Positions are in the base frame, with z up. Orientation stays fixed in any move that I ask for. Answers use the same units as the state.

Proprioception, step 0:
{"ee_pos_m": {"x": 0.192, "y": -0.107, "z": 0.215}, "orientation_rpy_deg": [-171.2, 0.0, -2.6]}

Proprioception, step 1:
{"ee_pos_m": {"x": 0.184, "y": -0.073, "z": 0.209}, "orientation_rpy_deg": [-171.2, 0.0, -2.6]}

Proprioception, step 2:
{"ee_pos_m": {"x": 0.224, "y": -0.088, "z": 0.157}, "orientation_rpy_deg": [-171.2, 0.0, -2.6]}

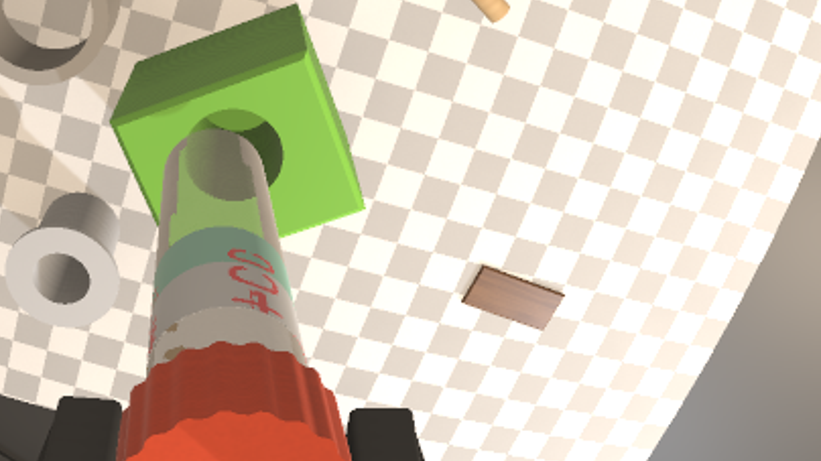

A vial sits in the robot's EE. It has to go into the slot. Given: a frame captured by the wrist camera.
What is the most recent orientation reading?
[-171.2, 0.0, -2.6]
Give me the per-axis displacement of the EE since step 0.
{"x": 0.032, "y": 0.019, "z": -0.058}
